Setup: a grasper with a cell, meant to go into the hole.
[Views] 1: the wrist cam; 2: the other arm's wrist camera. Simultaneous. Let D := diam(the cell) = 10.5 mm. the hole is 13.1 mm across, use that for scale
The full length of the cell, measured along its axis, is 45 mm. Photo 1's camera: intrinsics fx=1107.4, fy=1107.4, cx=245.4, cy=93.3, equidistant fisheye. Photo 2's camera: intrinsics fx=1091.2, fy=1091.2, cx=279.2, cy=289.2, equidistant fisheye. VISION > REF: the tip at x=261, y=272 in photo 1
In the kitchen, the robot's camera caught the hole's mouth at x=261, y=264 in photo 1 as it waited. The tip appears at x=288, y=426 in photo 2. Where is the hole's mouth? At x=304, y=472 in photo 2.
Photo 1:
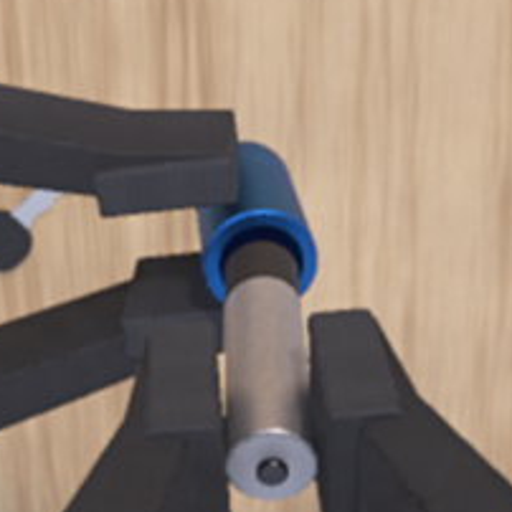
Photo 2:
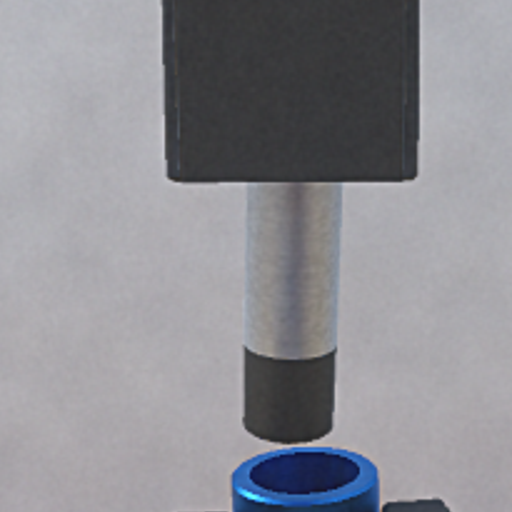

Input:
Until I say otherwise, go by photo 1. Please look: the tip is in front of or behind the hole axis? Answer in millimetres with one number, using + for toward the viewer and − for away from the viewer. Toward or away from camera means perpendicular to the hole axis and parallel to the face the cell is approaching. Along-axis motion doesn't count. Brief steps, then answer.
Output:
Photo 1: tip at x=261, y=272, hole at x=261, y=264
Photo 2: tip at x=288, y=426, hole at x=304, y=472
Let g be the gap along the axis, d the offset away from photo 1's camera, and s the offset to the right in photo 1
s ≈ -0.3 mm
In photo 1 it looks 1.1 mm out along the axis: 0.43 g + 0.9 d = 1.1
In photo 2 it looks 5.4 mm out along the axis: 0.92 g + 0.05 d + 0.38 s = 5.4
Solving: g = 6.1 mm, d = -1.7 mm
=> 1.7
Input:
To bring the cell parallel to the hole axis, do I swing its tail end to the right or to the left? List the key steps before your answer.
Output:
Tip at x=261, y=272
30 mm back along its center line: x=268, y=394
If it were straight, that would be at x=287, y=377
The difference has a component of 22.6 px to the left
At about 8.27 px/mm, that's 22.6 / 8.27 = 2.7 mm
Its tail end leans asin(2.7 / 30) = 5° that way, so its tip points to the right
=> Right
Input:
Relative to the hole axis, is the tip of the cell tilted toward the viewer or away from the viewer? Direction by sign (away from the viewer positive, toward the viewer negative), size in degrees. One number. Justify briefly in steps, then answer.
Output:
Tip at x=261, y=272
30 mm back along its center line: x=268, y=394
If it were straight, that would be at x=287, y=377
The difference has a component of 12.6 px away from the viewer
At about 6.93 px/mm, that's 12.6 / 6.93 = 1.8 mm
Its tail end leans asin(1.8 / 30) = 3° that way, so its tip points toward the viewer
=> -3
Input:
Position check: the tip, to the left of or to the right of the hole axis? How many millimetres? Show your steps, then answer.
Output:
Tip at x=261, y=272, hole at x=261, y=264
Gap along the axis ≈ 6.0 mm
Pushed straight in, it lands at x=257, y=255
Its miss has a component of 2.0 px to the left
Scale that way ≈ 6.66 px/mm
Offset = 2.0 / 6.66 = 0.3 mm
=> 0.3 mm left
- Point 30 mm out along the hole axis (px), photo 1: x=286, y=364
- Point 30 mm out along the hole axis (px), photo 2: x=292, y=220
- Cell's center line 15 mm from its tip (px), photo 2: x=291, y=303
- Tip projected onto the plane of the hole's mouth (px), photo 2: x=290, y=474
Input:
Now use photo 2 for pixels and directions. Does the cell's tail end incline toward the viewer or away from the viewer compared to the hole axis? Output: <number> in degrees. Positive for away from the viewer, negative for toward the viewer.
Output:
-5
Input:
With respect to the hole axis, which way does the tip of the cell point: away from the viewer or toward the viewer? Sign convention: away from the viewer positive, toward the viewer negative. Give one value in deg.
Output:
5
